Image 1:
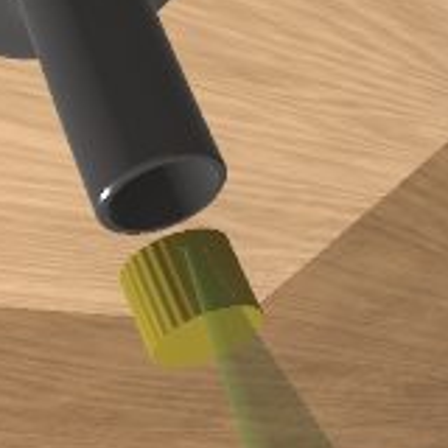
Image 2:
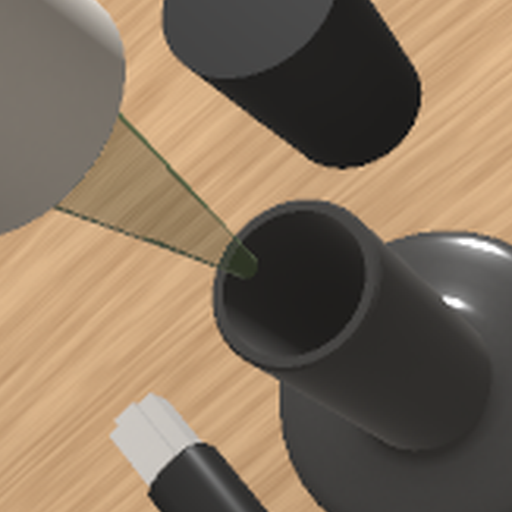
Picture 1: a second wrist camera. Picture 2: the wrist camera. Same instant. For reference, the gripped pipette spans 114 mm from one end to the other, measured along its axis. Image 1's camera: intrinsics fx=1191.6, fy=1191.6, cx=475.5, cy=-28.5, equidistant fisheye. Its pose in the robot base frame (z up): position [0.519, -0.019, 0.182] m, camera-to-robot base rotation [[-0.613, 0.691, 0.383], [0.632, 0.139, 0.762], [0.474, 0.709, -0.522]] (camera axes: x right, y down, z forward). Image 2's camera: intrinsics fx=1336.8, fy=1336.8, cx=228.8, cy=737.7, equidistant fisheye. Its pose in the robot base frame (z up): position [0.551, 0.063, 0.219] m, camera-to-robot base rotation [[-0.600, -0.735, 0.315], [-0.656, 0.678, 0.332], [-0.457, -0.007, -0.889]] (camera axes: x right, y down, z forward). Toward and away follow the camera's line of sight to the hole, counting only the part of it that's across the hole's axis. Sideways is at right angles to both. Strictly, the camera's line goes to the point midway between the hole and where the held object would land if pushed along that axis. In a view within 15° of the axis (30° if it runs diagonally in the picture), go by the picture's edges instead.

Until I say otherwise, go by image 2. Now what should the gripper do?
It's lined up and straight, so guide it straight in.
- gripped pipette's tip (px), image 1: [191, 245]
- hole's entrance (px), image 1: [163, 196]
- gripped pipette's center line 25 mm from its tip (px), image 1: [273, 420]
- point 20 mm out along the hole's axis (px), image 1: [222, 331]
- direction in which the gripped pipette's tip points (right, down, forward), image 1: [-0.48, -0.71, 0.52]
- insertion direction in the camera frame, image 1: [-0.47, -0.71, 0.52]
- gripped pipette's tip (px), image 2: [247, 267]
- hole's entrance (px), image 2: [292, 282]
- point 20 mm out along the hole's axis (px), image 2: [192, 211]
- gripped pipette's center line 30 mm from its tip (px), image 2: [63, 145]
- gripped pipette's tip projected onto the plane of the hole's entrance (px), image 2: [281, 291]
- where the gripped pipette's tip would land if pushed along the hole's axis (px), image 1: [170, 197]

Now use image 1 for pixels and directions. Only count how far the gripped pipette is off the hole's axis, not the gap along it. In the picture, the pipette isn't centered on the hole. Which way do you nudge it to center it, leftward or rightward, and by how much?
Leftward, 0.8 mm

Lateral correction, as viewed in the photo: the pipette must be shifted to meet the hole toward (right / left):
Left
